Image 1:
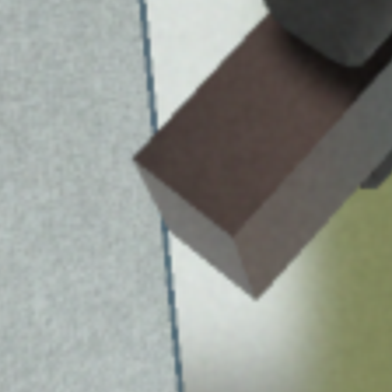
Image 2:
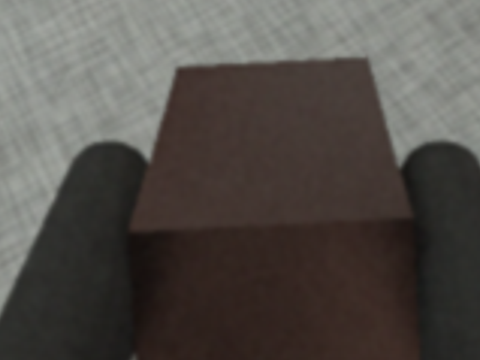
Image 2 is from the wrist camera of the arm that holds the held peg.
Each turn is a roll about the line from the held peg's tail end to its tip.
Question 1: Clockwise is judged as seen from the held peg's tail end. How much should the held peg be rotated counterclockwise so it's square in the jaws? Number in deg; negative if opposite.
-3
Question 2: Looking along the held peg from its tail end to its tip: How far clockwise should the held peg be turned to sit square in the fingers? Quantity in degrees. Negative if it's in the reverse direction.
+3
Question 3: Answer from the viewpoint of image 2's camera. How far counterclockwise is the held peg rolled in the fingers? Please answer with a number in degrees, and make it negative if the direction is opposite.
+3
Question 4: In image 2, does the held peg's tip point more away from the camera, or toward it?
away
